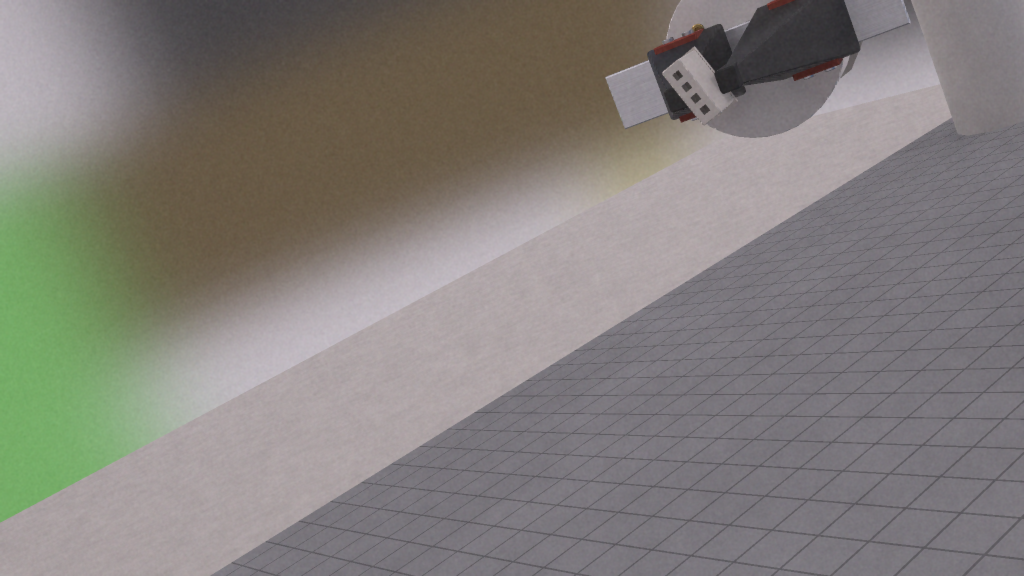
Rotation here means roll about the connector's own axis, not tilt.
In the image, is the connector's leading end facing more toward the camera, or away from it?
Toward

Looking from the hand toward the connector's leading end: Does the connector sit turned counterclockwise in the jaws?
No

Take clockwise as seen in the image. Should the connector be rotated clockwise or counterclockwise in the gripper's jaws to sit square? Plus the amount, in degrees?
19° clockwise
